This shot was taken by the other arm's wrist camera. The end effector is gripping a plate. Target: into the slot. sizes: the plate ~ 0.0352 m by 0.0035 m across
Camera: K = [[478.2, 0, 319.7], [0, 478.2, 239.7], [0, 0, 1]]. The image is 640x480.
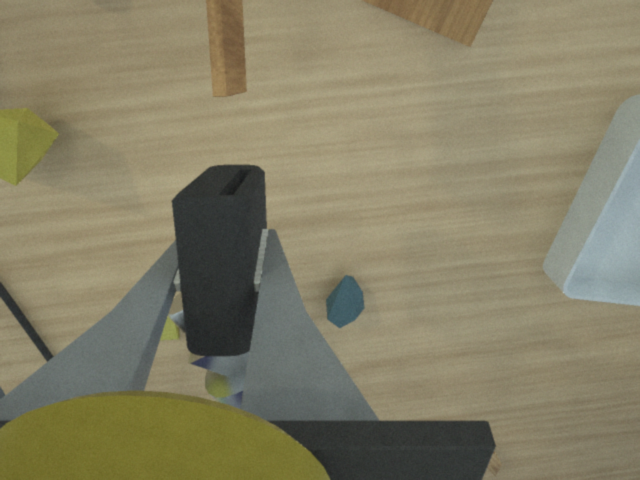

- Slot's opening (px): (236, 180)
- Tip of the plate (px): (231, 94)
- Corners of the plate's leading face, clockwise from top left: (212, 96), (236, 92), (246, 92), (226, 96)
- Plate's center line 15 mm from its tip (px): (228, 37)
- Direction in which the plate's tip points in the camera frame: [0.00, 0.94, 0.33]
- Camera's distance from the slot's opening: 14.9 cm
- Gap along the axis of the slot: 0.0252 m
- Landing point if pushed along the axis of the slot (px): (236, 180)
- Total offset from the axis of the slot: 0.0000 m
